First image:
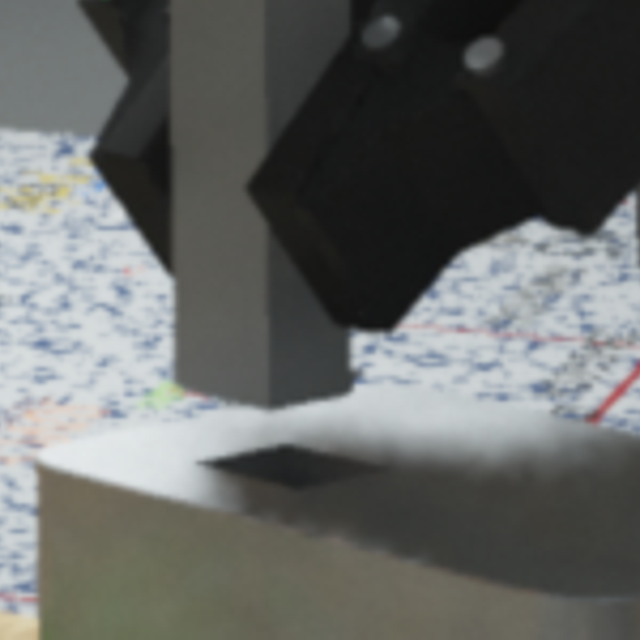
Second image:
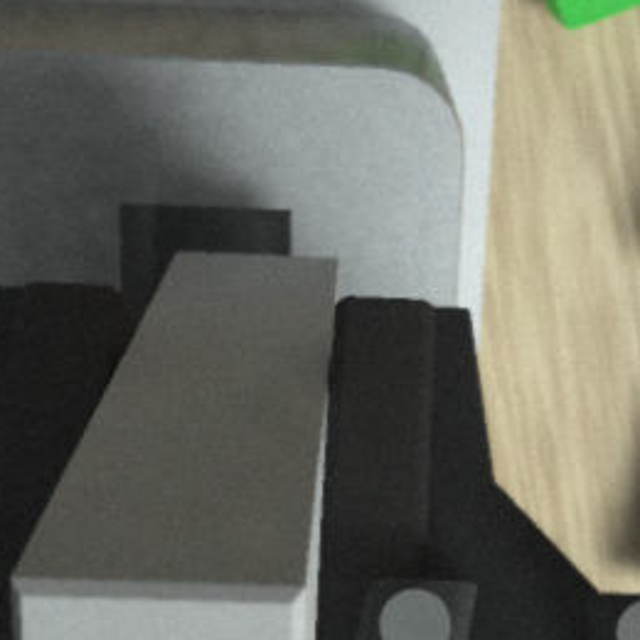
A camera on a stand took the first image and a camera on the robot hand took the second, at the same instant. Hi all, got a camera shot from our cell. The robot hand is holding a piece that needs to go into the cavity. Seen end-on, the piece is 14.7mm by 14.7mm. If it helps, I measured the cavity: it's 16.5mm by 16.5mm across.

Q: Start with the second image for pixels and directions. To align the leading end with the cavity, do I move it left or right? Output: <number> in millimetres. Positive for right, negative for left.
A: -5.9
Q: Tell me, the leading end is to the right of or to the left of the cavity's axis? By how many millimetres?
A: Right, 5.9 mm
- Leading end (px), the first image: [263, 393]
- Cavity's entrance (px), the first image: [292, 465]
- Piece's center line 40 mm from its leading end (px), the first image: [260, 54]
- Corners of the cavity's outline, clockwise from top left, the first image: [191, 462], [286, 442], [394, 469], [298, 489]
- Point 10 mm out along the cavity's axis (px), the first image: [290, 379]
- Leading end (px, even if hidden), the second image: [257, 328]
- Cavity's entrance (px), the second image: [205, 288]
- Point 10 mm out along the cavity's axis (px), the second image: [193, 320]
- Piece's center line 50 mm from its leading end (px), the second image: [187, 604]
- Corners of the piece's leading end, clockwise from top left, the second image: [185, 256], [332, 262], [328, 398], [186, 393]
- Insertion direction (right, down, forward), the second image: [-0.02, -0.30, 0.95]
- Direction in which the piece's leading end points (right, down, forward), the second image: [-0.01, -0.31, 0.95]
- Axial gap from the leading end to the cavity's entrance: 7.2 mm
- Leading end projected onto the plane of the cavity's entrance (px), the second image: [263, 305]
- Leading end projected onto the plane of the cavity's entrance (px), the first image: [264, 454]
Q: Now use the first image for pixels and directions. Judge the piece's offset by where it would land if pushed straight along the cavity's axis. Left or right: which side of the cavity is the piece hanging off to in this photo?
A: left
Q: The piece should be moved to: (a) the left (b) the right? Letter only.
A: b
